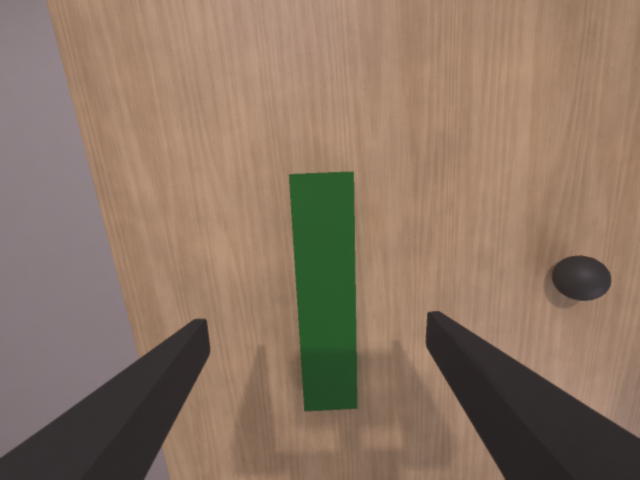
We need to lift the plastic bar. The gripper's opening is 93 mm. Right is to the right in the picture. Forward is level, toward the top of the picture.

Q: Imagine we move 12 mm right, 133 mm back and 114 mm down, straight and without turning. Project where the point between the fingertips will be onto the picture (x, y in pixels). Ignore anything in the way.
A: (329, 395)

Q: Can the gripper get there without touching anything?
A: No
